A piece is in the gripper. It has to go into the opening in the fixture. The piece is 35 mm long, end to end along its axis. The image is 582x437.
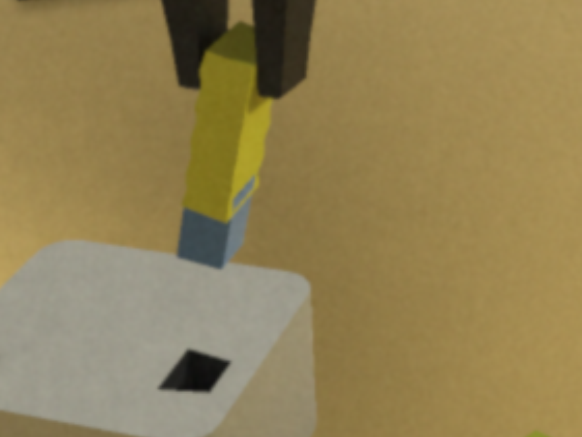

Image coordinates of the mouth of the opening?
(196,372)
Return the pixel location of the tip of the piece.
(211,250)
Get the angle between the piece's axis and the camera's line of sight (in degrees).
58 degrees
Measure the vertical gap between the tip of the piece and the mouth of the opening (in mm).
24.7 mm
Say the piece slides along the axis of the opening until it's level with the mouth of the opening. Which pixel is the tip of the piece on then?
(223,375)
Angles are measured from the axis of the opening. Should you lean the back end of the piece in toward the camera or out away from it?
away
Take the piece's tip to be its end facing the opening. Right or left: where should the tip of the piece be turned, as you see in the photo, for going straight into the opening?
right
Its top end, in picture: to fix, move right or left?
left
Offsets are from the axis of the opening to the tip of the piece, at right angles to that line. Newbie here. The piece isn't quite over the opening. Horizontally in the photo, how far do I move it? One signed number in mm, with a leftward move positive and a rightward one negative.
+4.8 mm
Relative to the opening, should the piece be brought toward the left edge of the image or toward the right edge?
It should be brought toward the left edge.
